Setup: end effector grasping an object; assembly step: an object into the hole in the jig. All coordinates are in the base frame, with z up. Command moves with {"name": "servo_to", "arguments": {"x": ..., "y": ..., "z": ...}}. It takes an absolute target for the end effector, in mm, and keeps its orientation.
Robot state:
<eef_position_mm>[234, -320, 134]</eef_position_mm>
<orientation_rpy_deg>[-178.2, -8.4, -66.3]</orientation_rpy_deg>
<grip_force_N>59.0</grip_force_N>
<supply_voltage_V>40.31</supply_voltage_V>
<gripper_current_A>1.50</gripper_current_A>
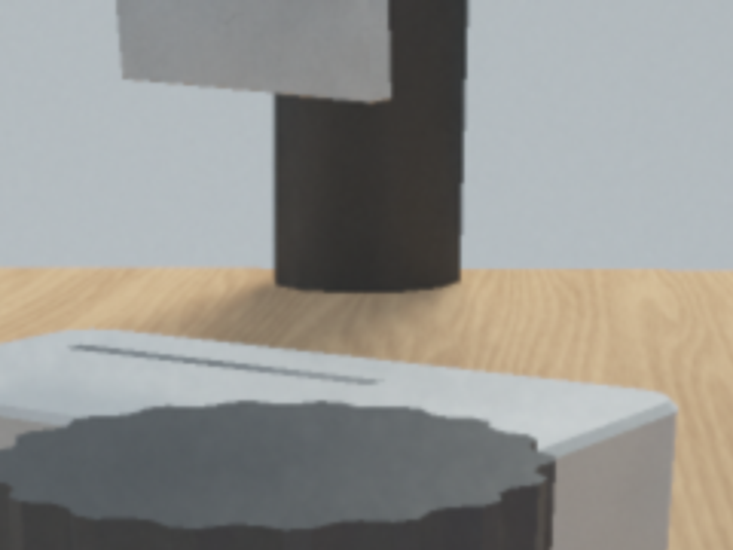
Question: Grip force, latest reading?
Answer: 59.0 N
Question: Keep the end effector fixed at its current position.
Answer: {"name": "servo_to", "arguments": {"x": 234, "y": -320, "z": 134}}
